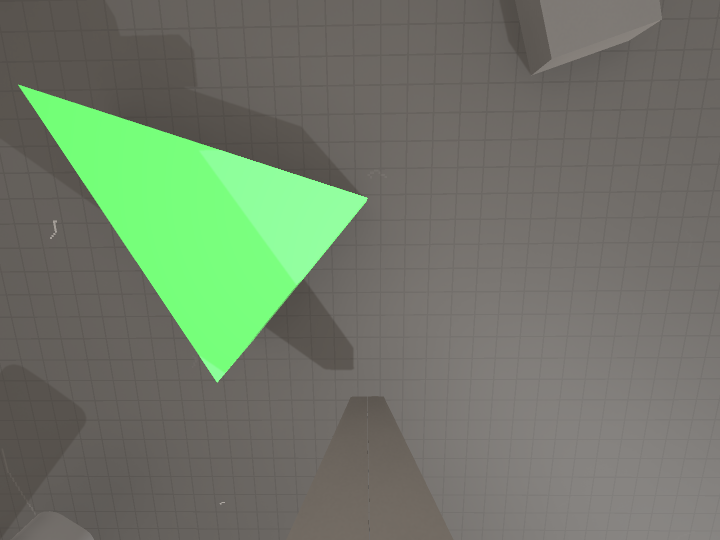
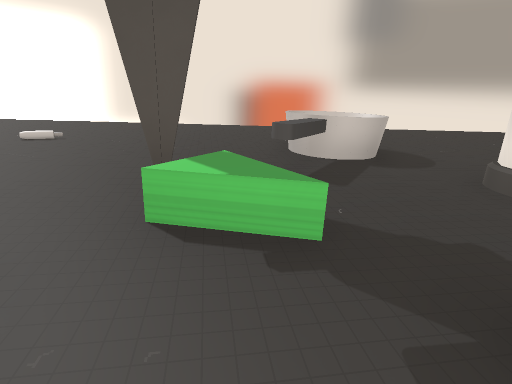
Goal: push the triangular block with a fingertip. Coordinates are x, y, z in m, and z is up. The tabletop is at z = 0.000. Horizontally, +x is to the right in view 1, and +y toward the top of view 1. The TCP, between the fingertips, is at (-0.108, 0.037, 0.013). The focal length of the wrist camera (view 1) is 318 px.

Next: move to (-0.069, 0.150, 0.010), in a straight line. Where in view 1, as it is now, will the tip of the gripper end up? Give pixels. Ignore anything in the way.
(495, 71)

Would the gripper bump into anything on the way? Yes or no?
No
